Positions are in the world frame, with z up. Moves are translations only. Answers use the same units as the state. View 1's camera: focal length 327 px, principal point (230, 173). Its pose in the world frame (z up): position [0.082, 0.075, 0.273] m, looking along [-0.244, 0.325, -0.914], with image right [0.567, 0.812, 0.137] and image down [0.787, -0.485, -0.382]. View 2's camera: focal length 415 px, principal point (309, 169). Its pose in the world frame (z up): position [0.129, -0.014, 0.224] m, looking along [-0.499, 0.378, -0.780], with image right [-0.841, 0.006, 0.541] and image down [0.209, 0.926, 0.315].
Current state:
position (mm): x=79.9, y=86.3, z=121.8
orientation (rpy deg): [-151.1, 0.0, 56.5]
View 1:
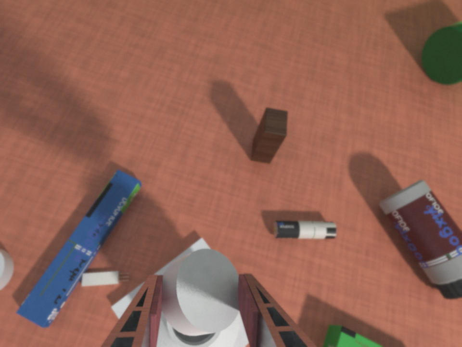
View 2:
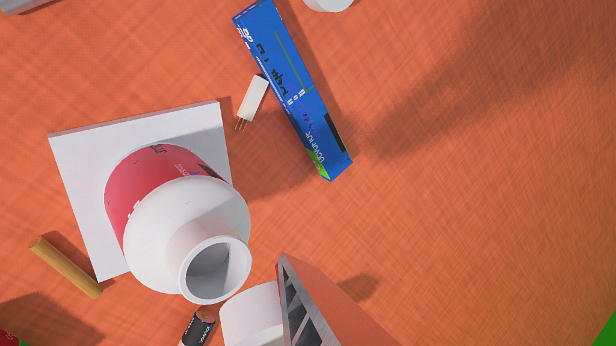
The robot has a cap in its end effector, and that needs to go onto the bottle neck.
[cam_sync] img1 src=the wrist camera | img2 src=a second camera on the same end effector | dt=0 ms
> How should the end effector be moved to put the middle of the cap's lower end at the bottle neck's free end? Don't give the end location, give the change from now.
x=9.8, y=-3.7, z=-20.4
